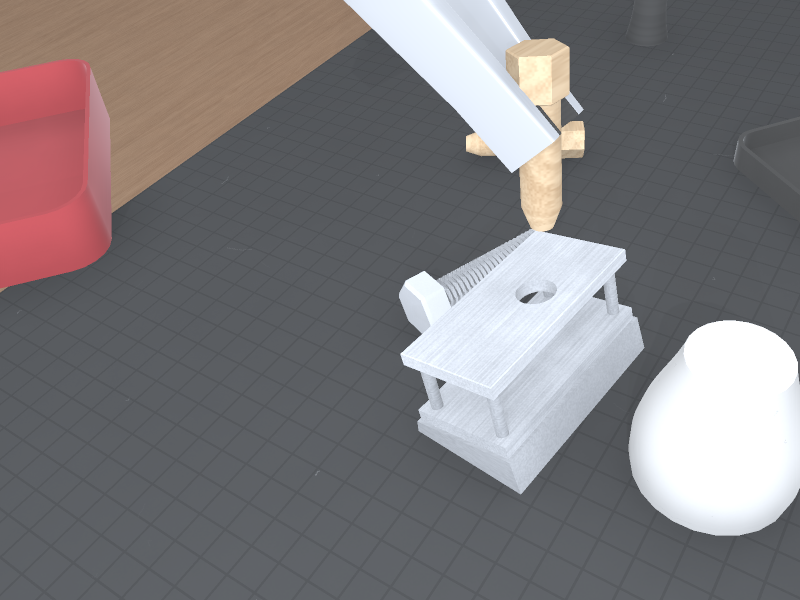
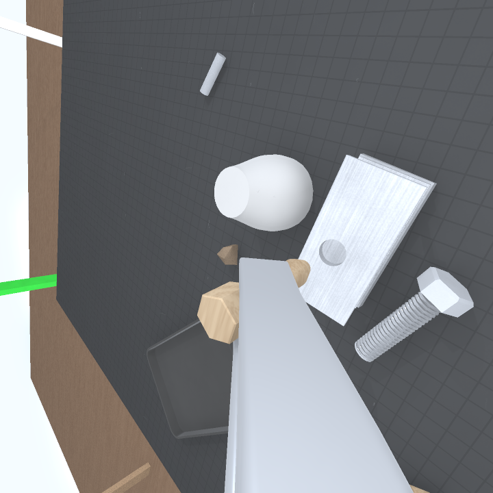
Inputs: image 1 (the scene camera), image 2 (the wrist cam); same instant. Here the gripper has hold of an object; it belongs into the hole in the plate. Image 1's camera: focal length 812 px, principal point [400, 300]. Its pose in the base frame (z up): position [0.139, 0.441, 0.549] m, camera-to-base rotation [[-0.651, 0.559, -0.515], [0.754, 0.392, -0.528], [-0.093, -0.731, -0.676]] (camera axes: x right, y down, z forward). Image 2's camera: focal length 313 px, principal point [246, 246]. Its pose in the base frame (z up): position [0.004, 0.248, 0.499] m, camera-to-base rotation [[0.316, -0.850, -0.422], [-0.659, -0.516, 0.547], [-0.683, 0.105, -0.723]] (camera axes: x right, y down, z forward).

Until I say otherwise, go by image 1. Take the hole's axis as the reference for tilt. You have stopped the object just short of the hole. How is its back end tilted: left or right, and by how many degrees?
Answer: Right, 7°
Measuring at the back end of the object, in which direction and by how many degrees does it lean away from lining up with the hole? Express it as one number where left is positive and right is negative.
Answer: -7°
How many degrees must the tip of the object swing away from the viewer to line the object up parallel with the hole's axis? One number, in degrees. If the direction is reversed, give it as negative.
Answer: 1
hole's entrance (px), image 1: [536, 291]
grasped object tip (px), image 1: [542, 225]
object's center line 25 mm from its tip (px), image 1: [540, 163]
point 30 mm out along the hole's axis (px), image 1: [523, 226]
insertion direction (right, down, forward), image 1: [0.25, 0.80, 0.55]
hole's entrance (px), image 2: [332, 252]
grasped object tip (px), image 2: [303, 267]
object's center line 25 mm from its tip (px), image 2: [276, 283]
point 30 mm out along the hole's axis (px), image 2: [314, 266]
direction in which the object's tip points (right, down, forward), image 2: [0.63, -0.24, 0.74]
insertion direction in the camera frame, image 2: [0.53, -0.21, 0.82]
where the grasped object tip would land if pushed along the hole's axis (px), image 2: [321, 255]
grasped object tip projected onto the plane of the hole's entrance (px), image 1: [553, 288]
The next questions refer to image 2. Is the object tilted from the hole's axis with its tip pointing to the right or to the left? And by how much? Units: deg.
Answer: right, 7°
